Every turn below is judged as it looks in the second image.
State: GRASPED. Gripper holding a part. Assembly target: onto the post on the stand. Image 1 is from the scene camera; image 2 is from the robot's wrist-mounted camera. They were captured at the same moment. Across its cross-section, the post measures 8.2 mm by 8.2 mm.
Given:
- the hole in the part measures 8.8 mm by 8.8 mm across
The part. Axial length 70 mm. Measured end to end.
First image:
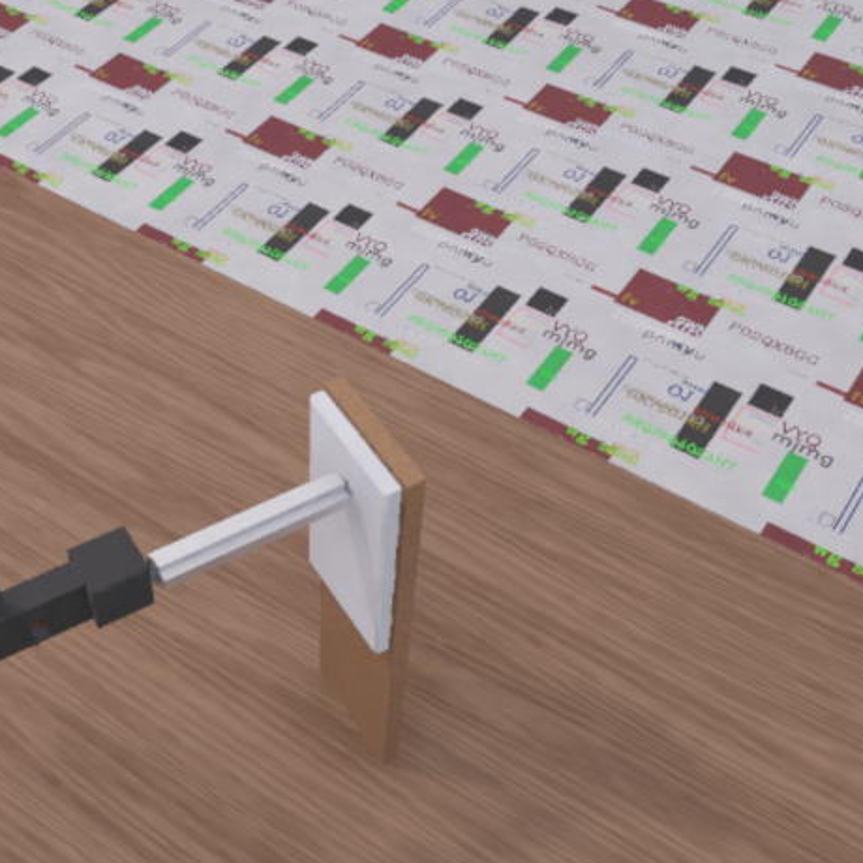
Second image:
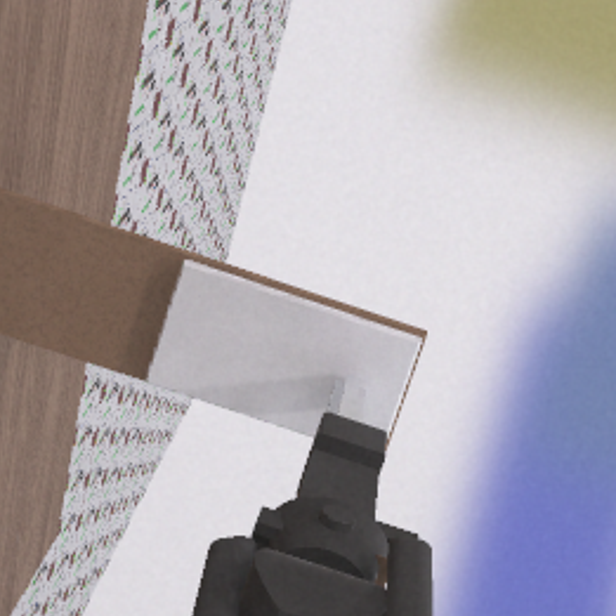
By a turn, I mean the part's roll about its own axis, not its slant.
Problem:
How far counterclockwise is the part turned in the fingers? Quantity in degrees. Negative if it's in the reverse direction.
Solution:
-19
